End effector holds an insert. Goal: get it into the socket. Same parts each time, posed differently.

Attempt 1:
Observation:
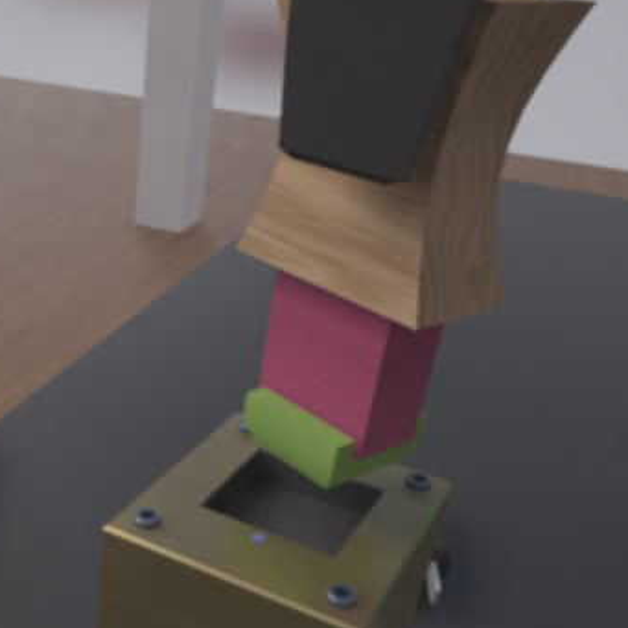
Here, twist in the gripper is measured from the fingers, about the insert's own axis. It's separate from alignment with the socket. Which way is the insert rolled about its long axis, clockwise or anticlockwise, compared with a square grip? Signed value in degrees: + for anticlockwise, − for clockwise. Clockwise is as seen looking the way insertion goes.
-24
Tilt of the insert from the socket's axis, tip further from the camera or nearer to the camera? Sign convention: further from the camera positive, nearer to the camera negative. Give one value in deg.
0
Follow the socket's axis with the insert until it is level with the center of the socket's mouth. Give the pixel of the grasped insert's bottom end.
(317, 491)
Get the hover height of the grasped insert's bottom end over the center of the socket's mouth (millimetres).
8.3 mm

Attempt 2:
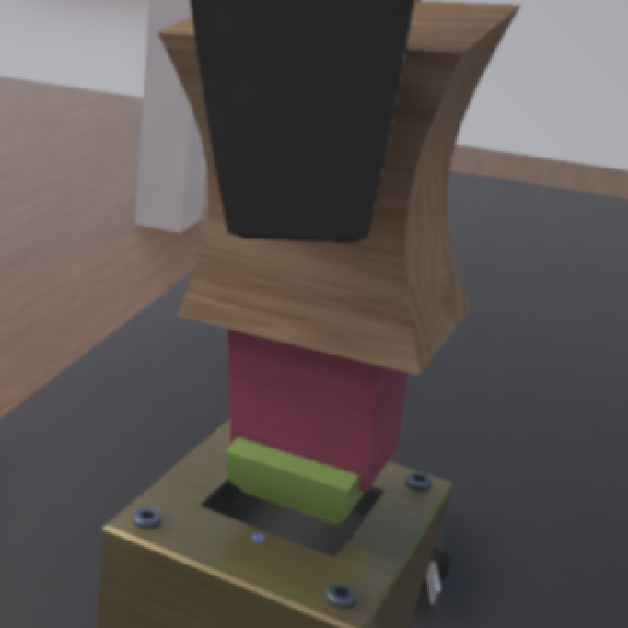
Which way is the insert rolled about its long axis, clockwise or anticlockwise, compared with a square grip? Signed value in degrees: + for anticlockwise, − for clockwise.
-17
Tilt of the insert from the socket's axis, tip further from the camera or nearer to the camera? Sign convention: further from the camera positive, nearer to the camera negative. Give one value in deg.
9
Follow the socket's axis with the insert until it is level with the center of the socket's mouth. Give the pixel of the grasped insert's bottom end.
(306, 508)
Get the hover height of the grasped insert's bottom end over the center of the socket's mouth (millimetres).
6.2 mm

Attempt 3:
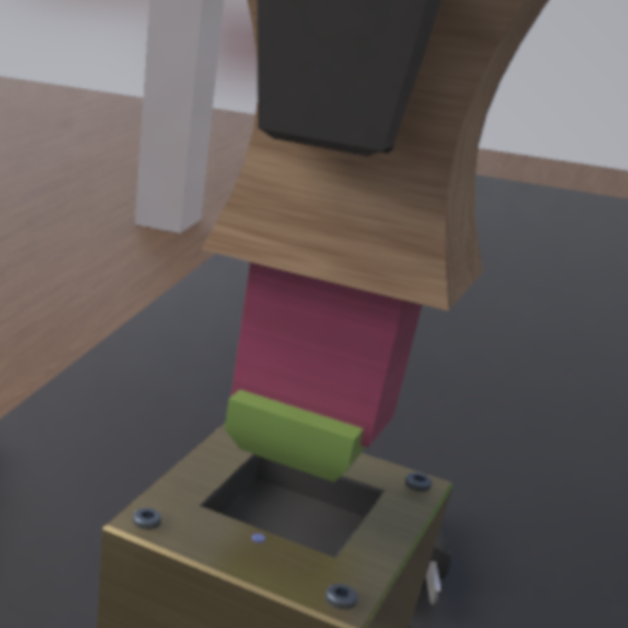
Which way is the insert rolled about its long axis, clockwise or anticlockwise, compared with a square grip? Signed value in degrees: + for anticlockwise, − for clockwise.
0
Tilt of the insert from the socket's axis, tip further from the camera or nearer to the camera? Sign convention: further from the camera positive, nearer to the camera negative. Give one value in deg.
0
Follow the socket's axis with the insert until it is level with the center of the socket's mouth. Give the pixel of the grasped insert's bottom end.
(294, 497)
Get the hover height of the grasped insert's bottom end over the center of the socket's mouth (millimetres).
11.2 mm

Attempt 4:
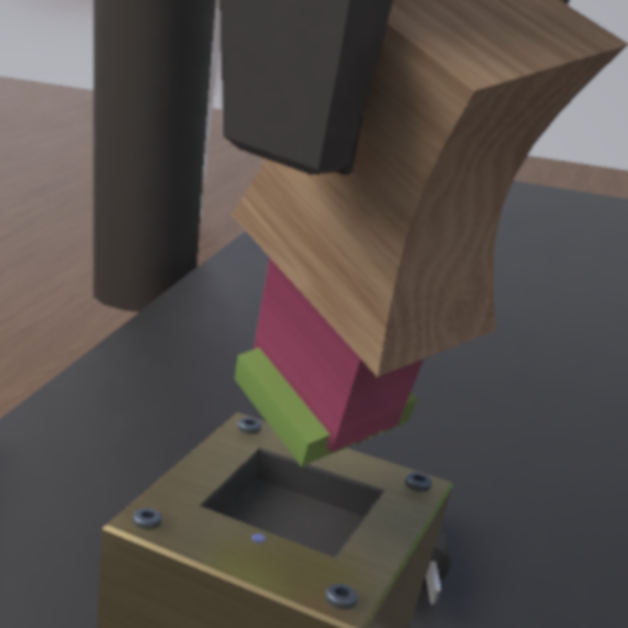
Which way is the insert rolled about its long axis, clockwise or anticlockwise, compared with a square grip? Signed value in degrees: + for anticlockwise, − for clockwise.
-4
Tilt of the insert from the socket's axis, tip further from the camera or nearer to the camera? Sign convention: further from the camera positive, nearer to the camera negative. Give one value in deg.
21
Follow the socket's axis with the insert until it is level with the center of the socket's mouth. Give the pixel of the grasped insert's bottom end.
(302, 483)
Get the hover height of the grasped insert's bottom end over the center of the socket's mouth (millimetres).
14.4 mm

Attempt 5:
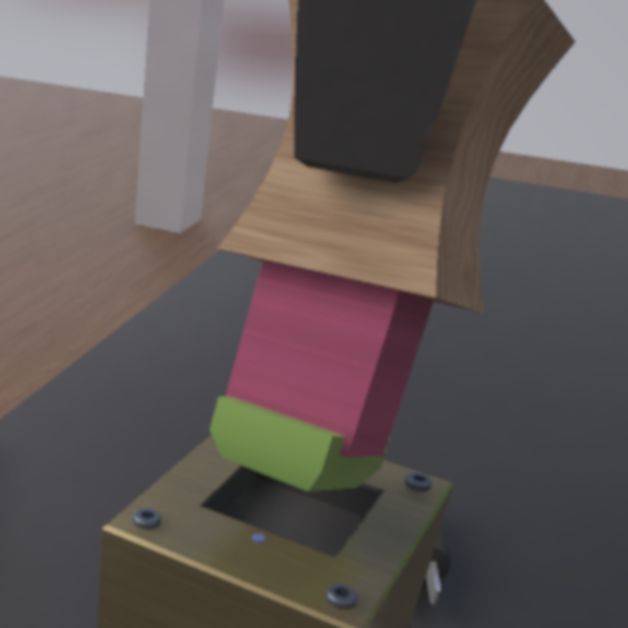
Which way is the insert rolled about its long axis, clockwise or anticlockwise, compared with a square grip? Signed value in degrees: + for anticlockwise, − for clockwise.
-16
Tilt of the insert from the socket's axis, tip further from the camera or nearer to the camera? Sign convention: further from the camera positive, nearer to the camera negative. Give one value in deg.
-20
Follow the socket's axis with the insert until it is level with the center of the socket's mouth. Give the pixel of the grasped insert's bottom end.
(281, 514)
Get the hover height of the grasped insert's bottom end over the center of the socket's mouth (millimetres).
8.8 mm

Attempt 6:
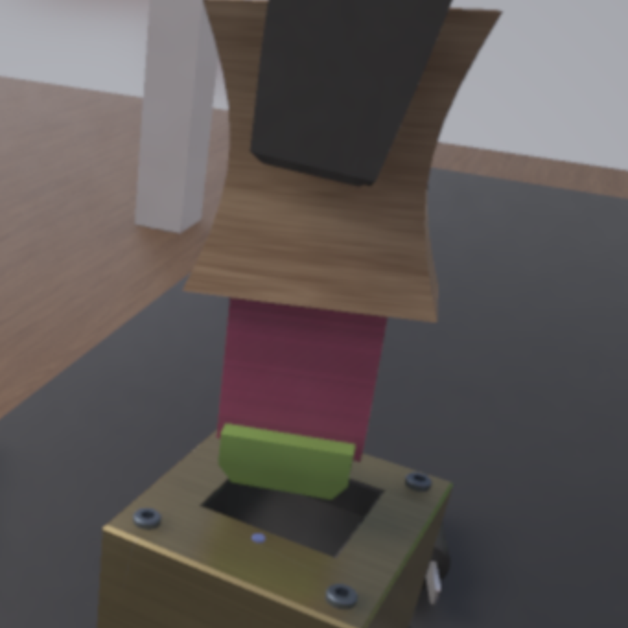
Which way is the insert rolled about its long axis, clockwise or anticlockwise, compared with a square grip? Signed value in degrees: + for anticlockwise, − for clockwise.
-1
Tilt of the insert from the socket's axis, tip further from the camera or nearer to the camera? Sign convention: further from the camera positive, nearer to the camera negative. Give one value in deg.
-3
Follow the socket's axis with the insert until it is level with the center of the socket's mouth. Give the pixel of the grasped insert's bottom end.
(283, 493)
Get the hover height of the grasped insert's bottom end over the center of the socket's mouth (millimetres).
5.4 mm

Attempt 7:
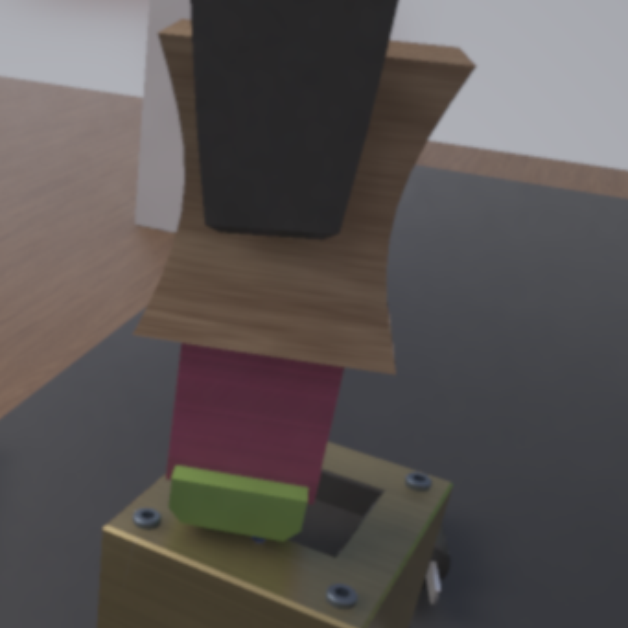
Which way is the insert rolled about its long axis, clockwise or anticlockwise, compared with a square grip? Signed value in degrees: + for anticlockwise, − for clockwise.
0
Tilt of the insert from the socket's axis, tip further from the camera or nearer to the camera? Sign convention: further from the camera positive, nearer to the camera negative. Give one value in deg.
0
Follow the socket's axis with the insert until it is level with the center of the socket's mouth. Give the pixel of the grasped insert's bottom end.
(235, 512)
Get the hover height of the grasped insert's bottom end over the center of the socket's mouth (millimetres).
1.7 mm

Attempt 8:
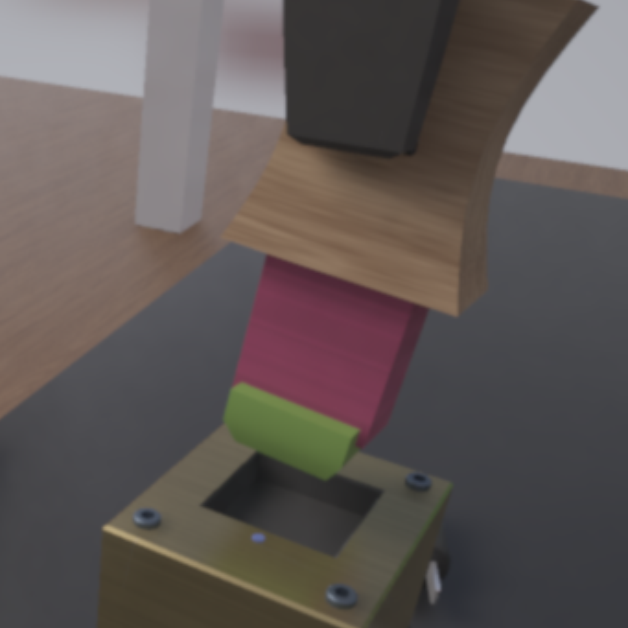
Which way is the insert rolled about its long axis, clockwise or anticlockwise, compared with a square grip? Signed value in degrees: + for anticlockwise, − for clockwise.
5
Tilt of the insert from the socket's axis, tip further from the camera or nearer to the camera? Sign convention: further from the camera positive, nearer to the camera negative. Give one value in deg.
-4
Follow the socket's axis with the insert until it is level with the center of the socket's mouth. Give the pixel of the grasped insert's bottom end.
(289, 491)
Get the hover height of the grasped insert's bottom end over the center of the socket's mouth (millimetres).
10.0 mm
